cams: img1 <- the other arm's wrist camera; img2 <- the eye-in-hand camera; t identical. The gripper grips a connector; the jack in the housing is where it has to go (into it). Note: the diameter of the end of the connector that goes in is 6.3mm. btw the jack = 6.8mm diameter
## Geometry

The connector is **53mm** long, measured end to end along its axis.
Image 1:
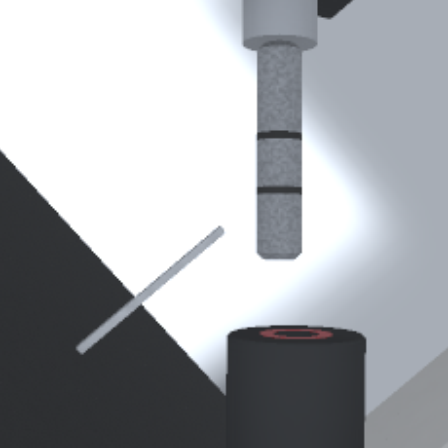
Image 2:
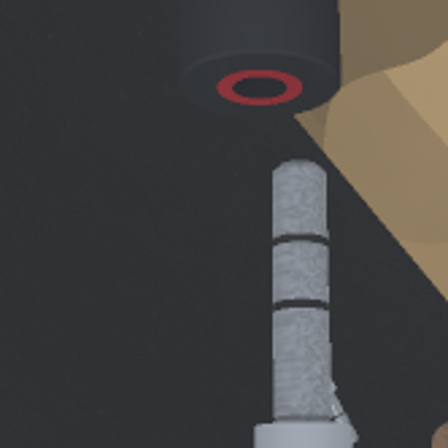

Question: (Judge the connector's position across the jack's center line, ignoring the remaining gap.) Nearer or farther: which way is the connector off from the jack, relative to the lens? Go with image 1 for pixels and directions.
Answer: Nearer
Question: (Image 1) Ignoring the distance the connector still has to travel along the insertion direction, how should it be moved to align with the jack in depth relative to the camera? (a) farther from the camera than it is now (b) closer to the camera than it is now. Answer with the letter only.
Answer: a
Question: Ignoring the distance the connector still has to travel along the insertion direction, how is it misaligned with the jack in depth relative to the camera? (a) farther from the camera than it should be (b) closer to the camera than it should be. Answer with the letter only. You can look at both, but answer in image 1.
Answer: b
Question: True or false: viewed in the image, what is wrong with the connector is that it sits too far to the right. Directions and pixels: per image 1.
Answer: False
